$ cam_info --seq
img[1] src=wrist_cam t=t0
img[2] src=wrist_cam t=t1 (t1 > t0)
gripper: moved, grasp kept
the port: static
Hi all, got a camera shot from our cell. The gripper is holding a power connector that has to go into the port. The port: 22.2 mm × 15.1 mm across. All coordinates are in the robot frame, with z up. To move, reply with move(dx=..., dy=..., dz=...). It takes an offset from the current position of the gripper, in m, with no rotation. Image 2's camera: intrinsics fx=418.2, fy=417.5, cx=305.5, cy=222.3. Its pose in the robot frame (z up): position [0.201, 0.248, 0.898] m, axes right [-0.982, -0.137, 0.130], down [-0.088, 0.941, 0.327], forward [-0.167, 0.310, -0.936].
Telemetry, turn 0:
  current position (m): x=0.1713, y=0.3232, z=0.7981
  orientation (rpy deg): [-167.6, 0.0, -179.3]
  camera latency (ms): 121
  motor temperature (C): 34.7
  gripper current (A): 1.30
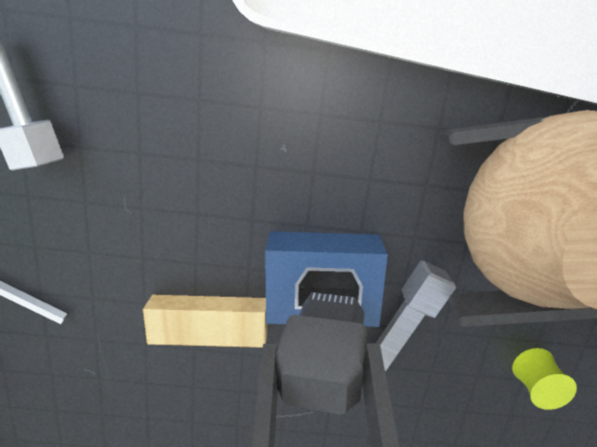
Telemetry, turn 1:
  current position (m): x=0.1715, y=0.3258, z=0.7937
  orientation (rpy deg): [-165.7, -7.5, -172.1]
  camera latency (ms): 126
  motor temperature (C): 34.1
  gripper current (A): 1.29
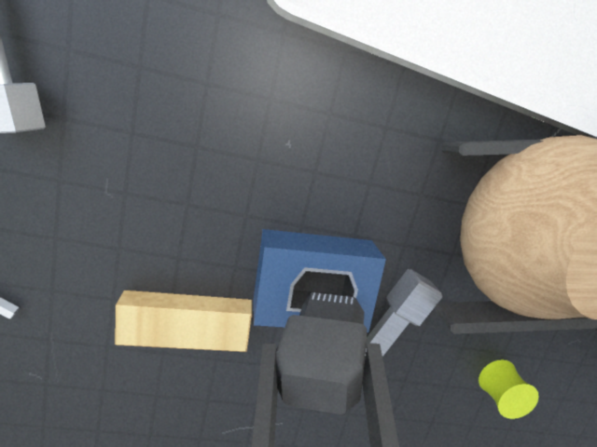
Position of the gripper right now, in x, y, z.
x=0.1715, y=0.3258, z=0.7937
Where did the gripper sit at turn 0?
x=0.1713, y=0.3232, z=0.7981
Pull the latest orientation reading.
[-165.7, -7.5, -172.1]
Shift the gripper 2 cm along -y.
move(dx=0.0000, dy=-0.0200, dz=0.0000)
